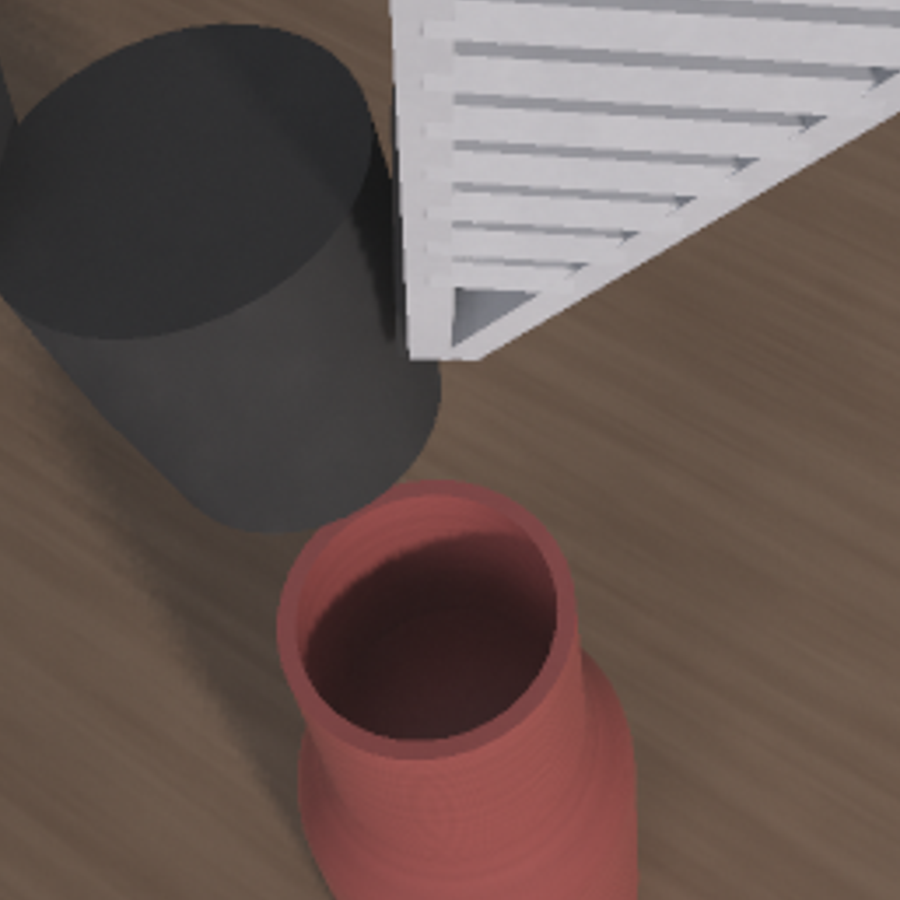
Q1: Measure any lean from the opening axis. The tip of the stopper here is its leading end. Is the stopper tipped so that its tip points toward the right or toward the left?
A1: Its tip points toward the right.
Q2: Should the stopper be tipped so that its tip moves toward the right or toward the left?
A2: Its tip should move toward the left.
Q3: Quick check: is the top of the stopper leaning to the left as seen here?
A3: Yes.
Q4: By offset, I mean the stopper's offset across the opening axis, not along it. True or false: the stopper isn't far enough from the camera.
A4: True
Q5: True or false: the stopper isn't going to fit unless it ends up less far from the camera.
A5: False
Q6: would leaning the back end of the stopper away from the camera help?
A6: no
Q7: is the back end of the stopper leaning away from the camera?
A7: yes
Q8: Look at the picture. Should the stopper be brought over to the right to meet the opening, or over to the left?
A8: right
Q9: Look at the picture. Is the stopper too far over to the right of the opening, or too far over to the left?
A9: left
